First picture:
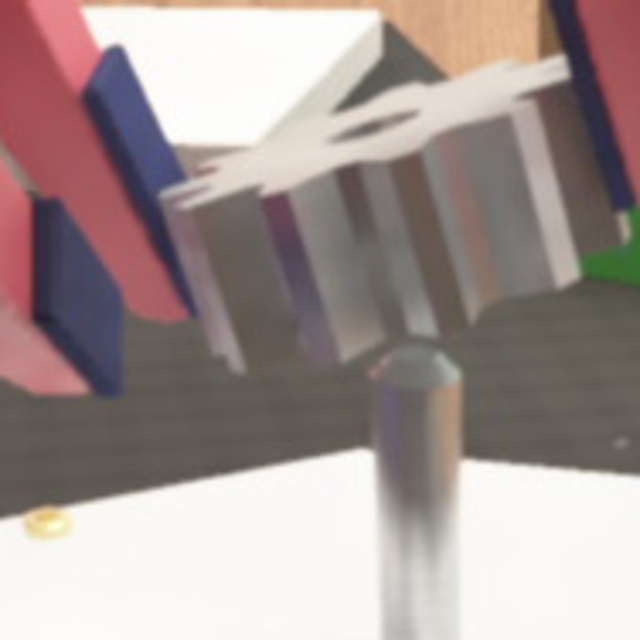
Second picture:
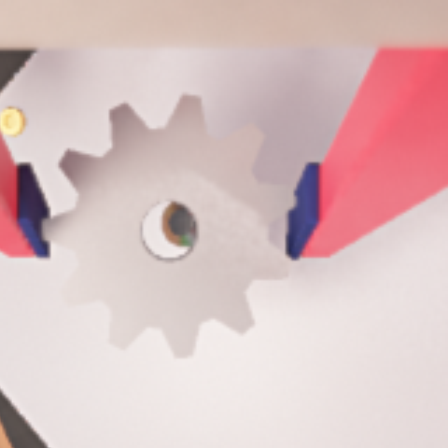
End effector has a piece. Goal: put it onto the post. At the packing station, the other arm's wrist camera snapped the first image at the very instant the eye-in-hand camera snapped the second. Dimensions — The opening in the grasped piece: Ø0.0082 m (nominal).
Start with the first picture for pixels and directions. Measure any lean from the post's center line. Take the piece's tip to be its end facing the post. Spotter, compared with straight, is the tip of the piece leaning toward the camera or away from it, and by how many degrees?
Toward the camera, 3°
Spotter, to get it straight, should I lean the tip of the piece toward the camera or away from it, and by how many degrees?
Away from the camera, 3°
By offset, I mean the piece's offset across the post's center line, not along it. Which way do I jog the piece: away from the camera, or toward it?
toward
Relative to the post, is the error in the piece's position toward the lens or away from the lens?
Away from the lens
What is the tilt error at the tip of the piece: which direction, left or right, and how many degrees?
Right, 16°
